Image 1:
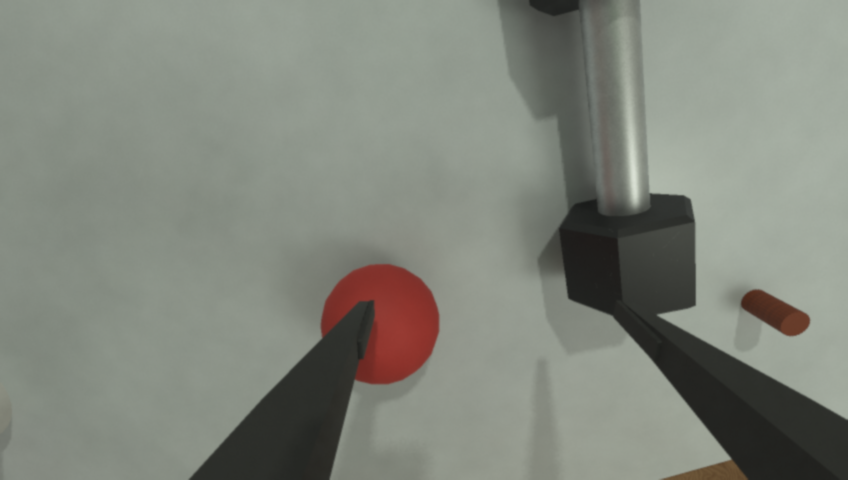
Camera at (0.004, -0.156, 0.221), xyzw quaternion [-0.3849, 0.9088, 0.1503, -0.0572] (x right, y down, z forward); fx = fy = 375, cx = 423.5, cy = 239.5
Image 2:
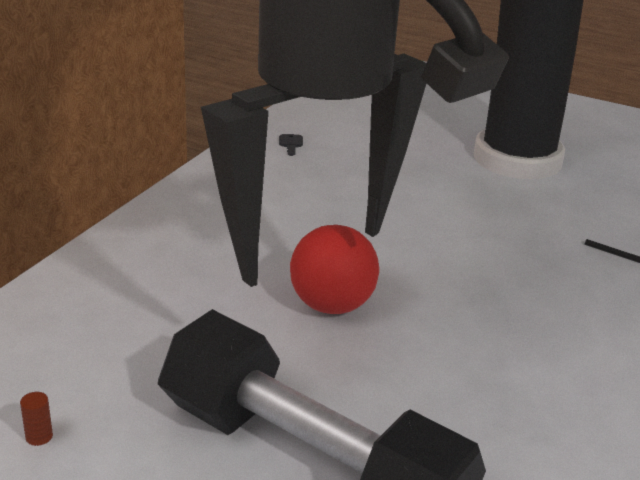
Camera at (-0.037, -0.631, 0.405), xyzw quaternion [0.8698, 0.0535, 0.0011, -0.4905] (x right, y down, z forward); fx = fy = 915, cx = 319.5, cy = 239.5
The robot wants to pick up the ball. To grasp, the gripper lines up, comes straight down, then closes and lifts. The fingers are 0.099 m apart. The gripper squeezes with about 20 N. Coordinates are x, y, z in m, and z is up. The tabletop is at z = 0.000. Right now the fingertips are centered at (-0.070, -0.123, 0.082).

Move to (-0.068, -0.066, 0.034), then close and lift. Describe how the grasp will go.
It's held firmly, and lifts cleanly.

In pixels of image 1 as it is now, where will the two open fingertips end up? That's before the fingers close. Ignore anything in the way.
(314, 325) and (487, 326)

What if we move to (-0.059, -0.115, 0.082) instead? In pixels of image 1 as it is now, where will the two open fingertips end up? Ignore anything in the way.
(342, 301) and (582, 302)
